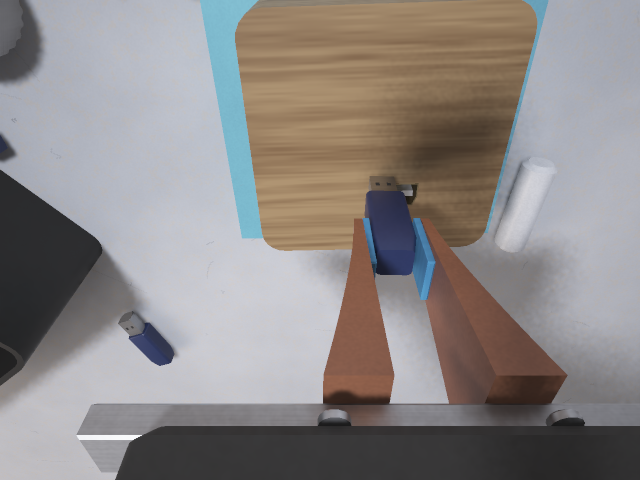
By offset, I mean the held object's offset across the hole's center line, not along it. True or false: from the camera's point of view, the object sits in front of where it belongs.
True
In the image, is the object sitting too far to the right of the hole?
No
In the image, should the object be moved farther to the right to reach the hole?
Yes
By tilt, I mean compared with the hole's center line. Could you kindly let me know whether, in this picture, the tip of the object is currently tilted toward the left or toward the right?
The tip is tilted toward the right.
